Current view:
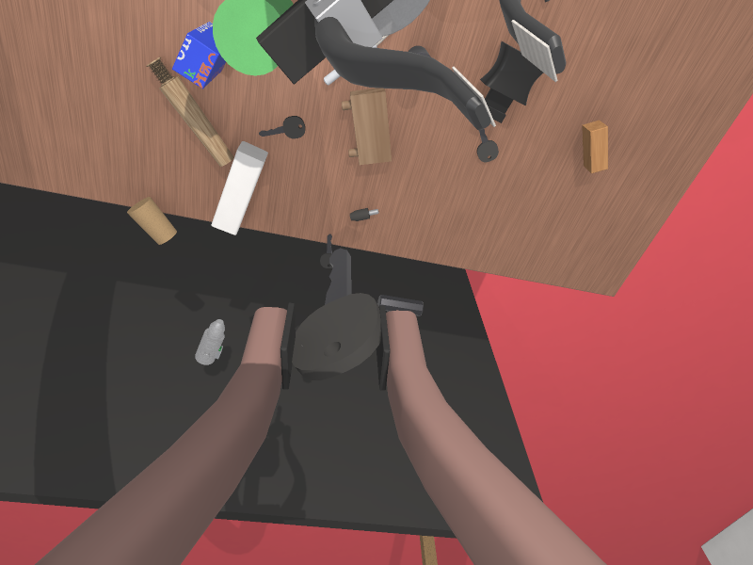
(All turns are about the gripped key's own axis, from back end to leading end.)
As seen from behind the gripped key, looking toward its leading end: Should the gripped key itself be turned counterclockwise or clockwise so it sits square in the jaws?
clockwise

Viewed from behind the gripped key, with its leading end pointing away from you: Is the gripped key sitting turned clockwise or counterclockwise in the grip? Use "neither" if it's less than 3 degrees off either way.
counterclockwise
